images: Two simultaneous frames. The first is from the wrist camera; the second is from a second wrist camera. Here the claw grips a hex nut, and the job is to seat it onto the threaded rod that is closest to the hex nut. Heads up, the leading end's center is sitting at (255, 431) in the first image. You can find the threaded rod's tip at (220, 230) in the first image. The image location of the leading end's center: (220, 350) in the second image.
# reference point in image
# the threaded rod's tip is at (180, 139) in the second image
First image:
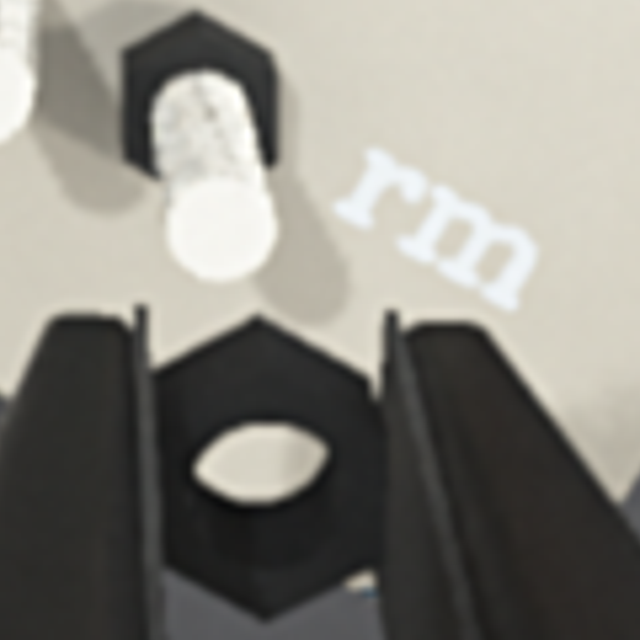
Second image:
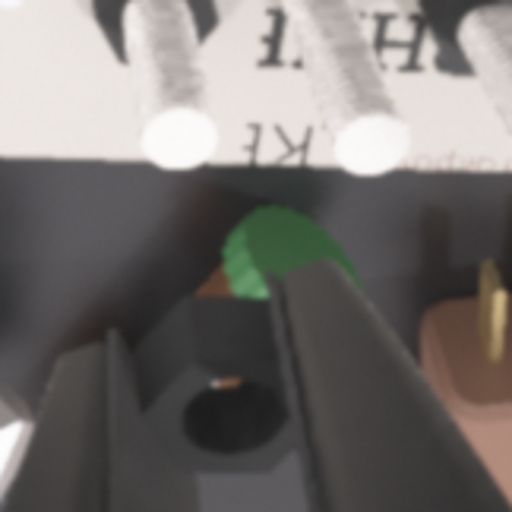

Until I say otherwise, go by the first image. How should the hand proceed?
It's lined up and straight, so slide it straight on.
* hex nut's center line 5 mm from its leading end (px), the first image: (264, 479)
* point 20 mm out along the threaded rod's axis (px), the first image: (245, 370)
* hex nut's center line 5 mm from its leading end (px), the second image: (230, 399)
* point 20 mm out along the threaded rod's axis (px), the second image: (208, 286)
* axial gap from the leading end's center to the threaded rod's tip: 27.2 mm
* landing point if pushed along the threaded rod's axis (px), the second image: (180, 140)
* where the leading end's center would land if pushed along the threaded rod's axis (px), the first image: (220, 230)
